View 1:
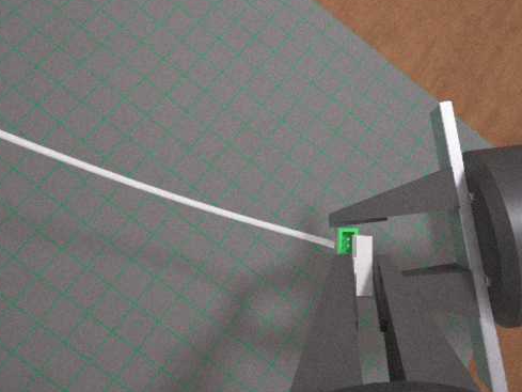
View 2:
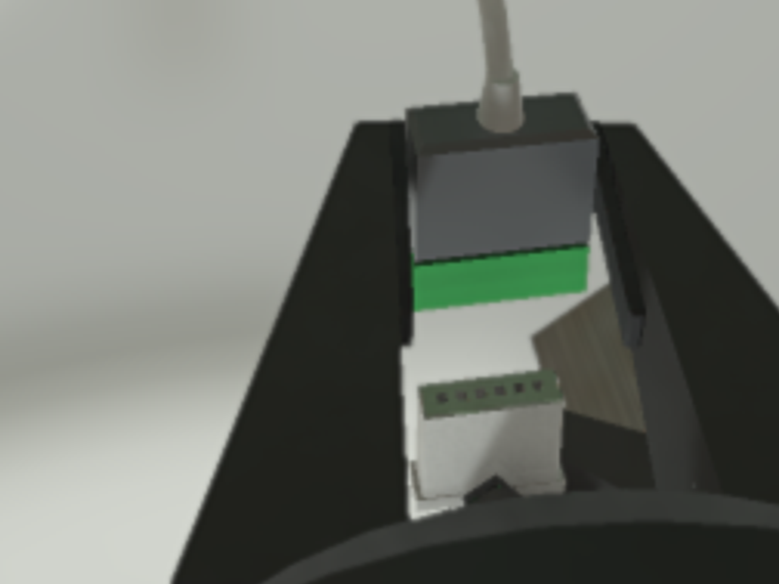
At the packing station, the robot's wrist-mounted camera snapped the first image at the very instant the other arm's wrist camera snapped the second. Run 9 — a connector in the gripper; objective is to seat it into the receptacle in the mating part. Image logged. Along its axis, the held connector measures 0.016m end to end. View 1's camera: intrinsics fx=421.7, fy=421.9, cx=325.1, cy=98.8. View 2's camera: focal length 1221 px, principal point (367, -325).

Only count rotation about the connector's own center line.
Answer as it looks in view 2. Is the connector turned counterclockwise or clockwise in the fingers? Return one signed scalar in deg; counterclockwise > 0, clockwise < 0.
0
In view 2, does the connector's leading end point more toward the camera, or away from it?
toward
